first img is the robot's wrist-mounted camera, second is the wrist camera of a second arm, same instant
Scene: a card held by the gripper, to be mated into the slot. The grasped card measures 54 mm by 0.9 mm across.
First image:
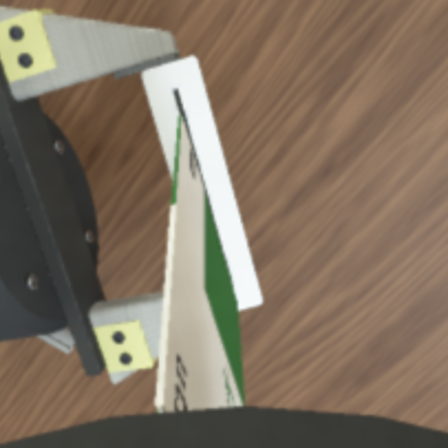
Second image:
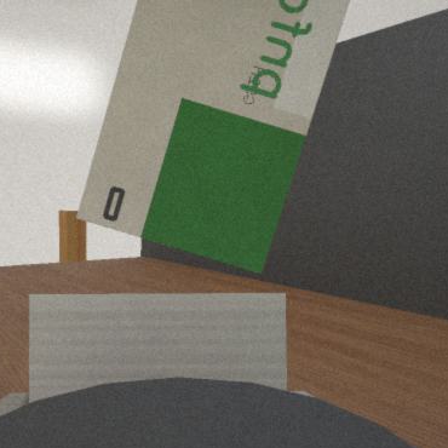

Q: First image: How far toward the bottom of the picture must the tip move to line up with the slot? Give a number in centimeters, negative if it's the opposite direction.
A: -0.3
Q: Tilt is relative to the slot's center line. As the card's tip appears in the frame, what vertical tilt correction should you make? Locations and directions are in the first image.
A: Tip tilted down
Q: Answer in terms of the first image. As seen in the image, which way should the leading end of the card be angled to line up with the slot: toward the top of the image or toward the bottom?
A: bottom
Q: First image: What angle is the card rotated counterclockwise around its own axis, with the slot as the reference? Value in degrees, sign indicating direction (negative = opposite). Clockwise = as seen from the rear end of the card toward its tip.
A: 0
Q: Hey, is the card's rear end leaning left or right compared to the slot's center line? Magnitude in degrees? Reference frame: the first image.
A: 1° left
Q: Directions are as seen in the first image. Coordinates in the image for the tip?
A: (210, 216)
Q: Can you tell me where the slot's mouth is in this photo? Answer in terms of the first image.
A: (204, 193)
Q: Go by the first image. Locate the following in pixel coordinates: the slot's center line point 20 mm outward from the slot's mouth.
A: (206, 209)
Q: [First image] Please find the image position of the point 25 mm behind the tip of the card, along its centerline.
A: (211, 277)
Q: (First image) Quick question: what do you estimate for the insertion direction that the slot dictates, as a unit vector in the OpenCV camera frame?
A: [0.01, -0.27, 0.96]
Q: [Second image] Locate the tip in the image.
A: (168, 246)
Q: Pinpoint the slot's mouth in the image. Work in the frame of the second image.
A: (157, 293)
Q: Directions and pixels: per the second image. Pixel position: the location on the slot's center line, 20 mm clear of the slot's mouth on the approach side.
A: (156, 222)
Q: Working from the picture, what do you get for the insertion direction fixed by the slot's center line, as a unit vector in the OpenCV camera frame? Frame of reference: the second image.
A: [0.01, 1.00, -0.03]
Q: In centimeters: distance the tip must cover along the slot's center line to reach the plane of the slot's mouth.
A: 1.3 cm
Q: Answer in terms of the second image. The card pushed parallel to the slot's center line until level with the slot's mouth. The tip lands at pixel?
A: (169, 293)
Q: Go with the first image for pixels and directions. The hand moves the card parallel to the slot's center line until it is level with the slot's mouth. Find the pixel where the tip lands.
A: (208, 205)
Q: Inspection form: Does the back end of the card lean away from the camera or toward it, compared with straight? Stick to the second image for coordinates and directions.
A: The back end leans 6° toward the camera.
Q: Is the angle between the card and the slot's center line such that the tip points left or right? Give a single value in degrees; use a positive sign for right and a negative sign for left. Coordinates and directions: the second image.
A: -17
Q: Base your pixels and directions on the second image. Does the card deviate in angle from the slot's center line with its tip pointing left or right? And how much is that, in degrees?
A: 17° left
